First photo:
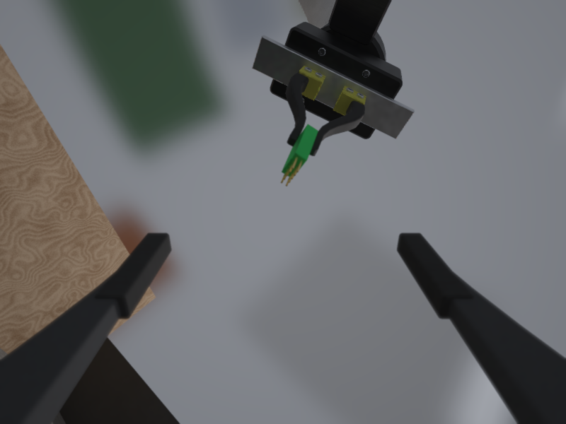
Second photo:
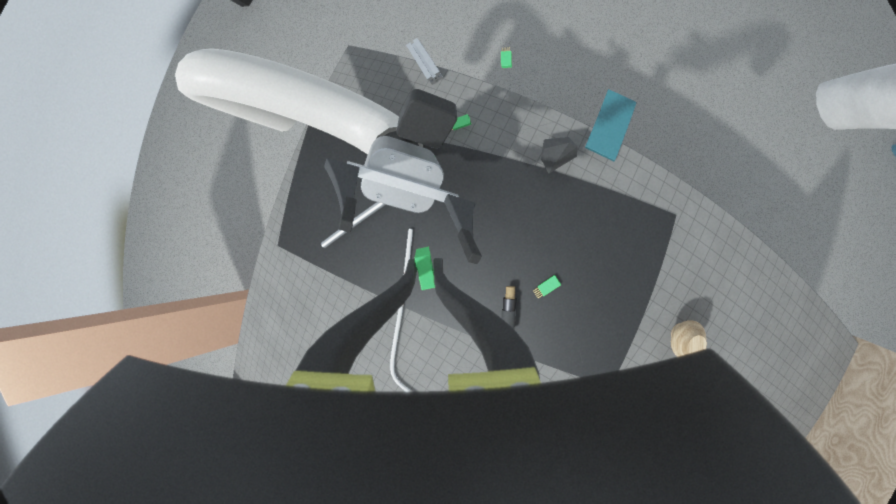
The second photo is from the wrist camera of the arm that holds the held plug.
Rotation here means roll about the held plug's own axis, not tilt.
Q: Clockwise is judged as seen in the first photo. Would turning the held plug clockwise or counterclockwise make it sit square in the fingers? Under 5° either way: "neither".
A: Counterclockwise
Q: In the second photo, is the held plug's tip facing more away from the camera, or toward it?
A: Away
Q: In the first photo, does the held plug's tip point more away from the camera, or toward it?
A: Toward
